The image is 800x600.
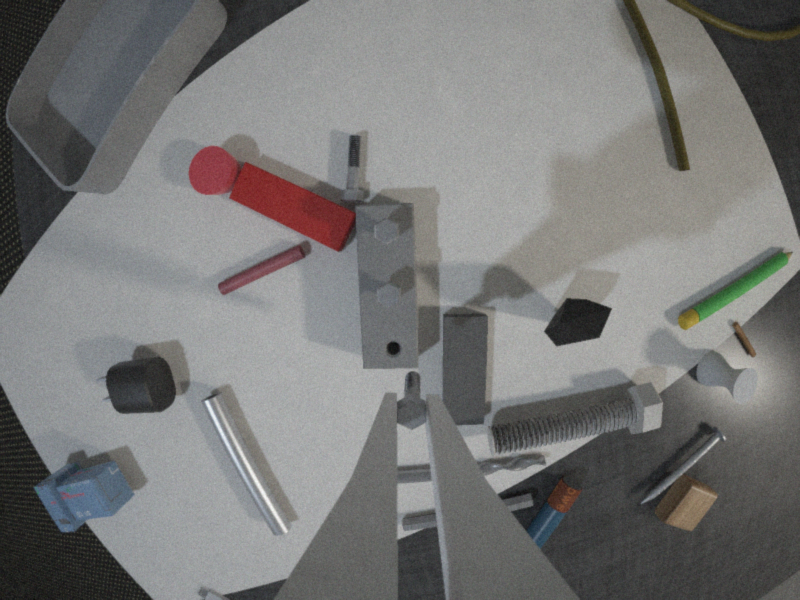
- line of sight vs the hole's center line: 15°
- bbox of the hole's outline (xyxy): [386, 342, 400, 355]
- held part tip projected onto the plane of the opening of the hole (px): (413, 359)
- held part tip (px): (412, 377)
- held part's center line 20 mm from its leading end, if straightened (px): (412, 397)
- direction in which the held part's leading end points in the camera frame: [0.04, -0.20, 0.98]
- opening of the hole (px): (393, 348)
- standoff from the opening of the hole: 24.7 mm
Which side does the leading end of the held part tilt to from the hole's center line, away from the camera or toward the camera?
toward
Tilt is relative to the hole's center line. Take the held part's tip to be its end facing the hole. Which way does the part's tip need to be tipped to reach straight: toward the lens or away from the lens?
Away from the lens, by 3°.
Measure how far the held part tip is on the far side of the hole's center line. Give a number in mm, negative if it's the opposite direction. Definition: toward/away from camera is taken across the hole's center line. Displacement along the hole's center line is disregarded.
3.8
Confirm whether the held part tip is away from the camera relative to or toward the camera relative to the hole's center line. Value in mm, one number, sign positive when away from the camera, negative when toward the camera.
3.8
